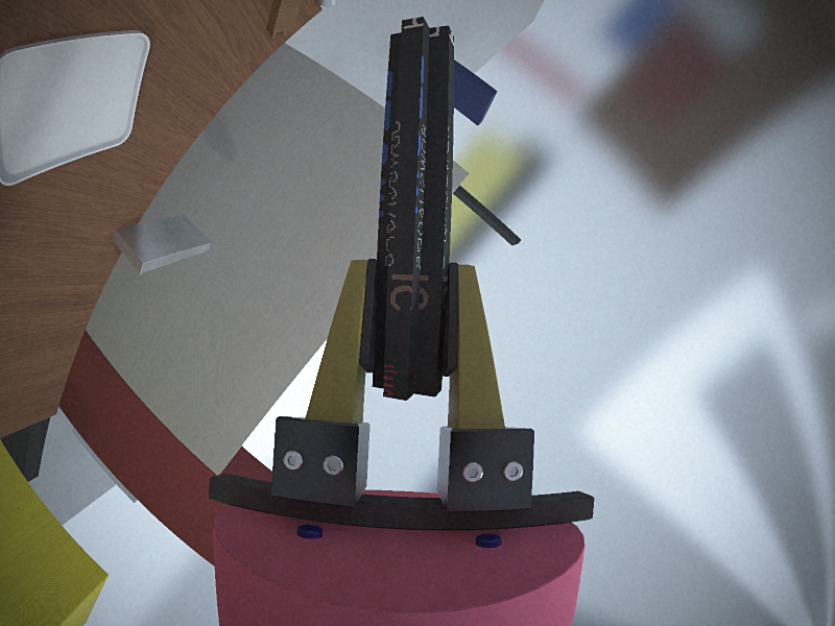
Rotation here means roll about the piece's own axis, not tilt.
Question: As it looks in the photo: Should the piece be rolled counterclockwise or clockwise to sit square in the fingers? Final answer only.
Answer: clockwise

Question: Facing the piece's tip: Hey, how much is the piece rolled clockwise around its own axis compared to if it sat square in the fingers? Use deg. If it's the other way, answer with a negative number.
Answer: 19

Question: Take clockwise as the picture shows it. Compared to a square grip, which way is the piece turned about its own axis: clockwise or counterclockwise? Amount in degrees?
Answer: counterclockwise, 19 deg
